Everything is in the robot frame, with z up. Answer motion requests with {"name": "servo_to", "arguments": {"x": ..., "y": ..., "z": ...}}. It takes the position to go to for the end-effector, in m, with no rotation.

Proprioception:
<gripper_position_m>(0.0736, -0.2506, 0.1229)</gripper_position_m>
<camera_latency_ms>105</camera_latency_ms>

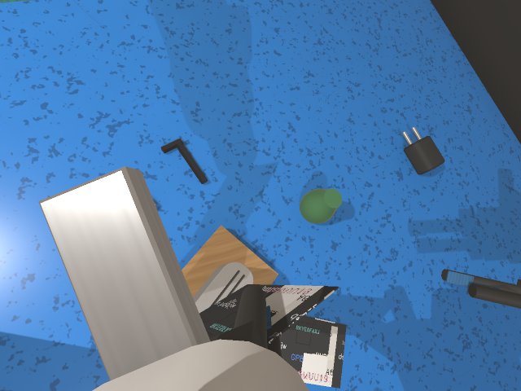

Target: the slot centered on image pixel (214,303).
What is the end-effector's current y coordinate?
-0.2506
